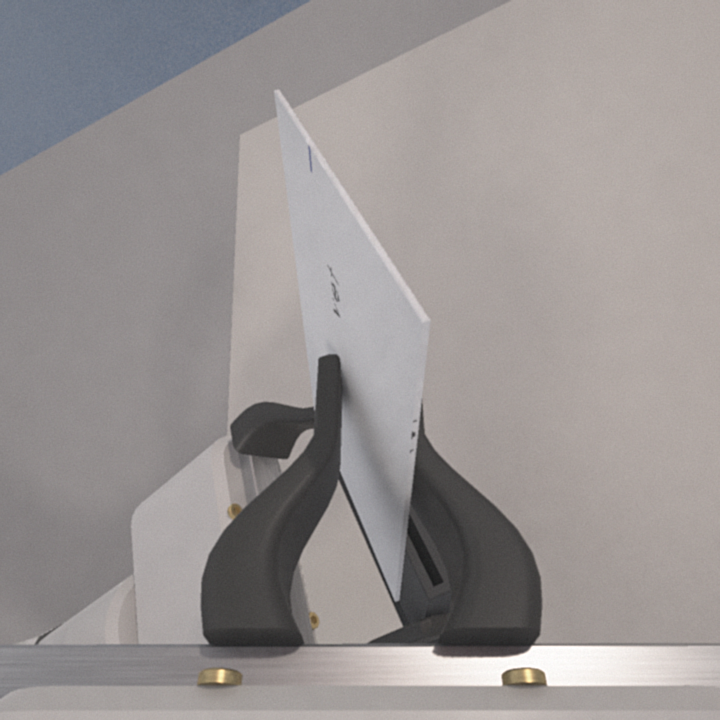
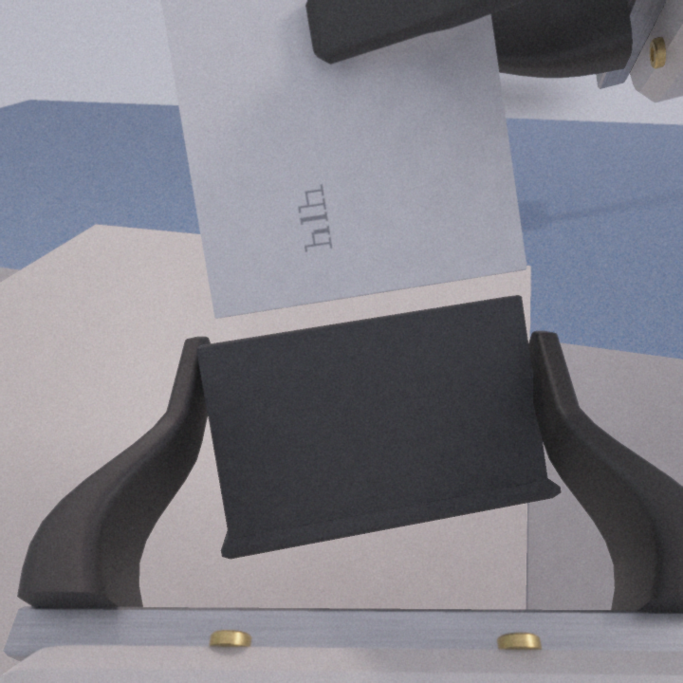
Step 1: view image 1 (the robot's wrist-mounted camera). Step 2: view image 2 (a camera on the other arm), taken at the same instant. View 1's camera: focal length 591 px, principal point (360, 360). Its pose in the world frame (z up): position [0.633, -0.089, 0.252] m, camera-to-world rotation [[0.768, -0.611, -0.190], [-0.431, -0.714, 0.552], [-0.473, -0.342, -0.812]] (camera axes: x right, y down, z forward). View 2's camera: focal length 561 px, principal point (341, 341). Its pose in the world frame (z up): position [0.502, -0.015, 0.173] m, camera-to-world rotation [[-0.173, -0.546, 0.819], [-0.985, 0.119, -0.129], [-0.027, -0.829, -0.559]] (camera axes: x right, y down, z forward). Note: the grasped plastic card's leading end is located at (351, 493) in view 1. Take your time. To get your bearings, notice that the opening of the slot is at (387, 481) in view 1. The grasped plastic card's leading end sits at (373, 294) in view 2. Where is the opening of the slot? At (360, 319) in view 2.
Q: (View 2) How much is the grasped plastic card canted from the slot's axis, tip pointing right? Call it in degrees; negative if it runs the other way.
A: 0.0
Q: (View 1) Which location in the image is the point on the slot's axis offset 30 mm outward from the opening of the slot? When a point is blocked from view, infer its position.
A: (390, 412)
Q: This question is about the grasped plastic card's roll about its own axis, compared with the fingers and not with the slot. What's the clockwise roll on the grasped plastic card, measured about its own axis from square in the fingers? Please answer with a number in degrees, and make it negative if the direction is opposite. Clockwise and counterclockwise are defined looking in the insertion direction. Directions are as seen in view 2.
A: -21.6
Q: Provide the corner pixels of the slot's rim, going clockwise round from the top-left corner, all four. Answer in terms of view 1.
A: (342, 400), (350, 397), (444, 582), (433, 586)
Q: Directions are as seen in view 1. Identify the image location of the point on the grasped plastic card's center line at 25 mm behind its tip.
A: (348, 437)
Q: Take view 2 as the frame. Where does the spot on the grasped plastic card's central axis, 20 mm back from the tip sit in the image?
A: (355, 176)
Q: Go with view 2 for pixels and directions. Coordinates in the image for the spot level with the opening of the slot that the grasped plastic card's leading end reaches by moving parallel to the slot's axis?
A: (377, 318)
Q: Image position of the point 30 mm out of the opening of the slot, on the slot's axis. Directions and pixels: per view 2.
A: (335, 161)
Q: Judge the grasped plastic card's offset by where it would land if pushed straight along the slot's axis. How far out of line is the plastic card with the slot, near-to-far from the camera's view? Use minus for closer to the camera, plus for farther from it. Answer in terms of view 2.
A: -10 mm
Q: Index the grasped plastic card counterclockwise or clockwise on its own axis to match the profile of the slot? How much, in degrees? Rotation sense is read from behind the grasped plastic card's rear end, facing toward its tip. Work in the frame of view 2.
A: 1.1° counterclockwise
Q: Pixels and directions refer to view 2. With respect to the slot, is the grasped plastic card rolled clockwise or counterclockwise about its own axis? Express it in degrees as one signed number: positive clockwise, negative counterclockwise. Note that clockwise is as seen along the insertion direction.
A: 1.1
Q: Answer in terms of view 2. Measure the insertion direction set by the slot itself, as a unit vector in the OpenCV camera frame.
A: [0.16, 0.99, 0.05]
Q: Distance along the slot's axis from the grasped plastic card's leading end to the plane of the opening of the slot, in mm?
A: 4 mm
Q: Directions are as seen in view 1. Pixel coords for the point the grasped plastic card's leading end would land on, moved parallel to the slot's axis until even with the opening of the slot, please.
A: (352, 501)
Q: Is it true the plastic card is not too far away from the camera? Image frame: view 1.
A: Yes
